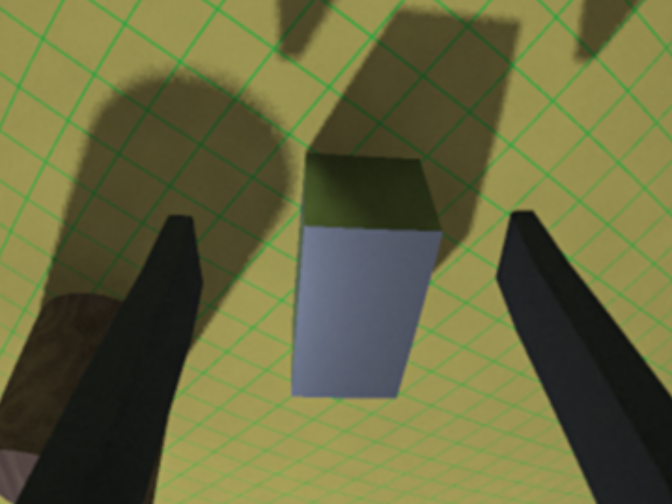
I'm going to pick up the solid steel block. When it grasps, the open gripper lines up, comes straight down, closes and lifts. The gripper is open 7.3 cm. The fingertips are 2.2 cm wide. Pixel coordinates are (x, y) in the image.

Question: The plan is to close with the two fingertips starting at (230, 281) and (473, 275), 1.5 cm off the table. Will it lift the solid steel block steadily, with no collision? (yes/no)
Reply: yes
